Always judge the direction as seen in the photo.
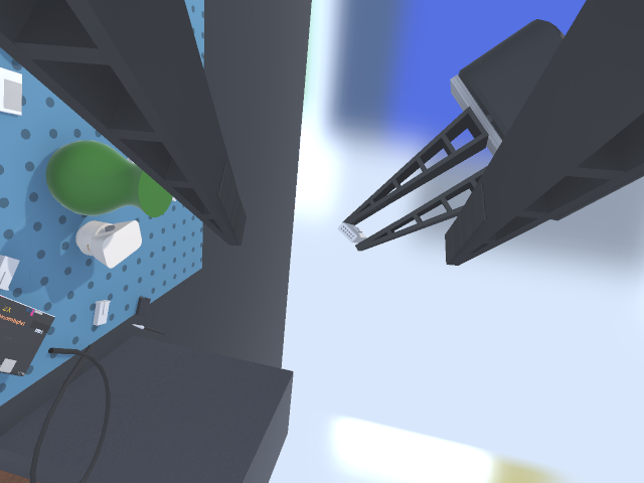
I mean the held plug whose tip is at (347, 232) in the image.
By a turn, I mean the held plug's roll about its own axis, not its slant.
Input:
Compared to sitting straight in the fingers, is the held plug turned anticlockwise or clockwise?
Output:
anticlockwise
